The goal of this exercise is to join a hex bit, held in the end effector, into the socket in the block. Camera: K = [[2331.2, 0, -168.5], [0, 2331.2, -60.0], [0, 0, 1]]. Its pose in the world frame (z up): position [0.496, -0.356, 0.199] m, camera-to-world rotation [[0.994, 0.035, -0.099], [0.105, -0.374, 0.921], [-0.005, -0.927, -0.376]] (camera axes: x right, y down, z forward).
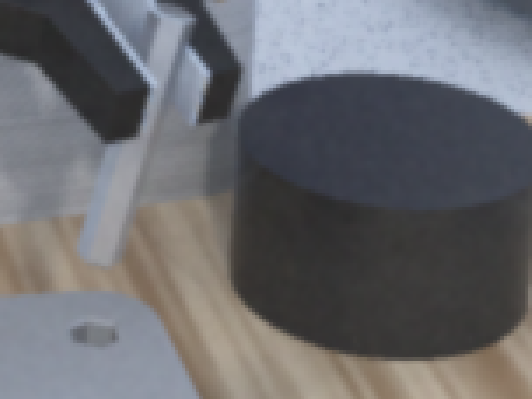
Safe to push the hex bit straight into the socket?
No. Tilt the hex bit's tail end 13° left and 6° toward the camera, pivoting on its tip. Twist it 16° clockwise, as seen from its tail end. Then slide it straight in.

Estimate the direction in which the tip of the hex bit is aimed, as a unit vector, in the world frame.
[-0.23, -0.09, -0.97]

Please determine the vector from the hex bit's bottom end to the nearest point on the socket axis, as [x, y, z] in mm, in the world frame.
[0.0, 0.0, 0.0]

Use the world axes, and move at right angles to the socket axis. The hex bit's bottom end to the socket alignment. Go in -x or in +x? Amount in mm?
0.0 mm

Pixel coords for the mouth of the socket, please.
[94, 331]

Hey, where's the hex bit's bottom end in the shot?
[97, 258]

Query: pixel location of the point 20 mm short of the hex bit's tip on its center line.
[137, 126]

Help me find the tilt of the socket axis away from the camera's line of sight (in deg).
59

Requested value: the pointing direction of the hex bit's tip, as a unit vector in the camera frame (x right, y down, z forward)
[-0.23, 0.92, 0.30]

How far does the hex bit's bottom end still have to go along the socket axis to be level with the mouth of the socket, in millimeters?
11.5 mm

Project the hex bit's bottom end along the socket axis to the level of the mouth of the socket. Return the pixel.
[94, 331]

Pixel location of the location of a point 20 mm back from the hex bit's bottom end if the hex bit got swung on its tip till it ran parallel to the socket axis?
[103, 127]
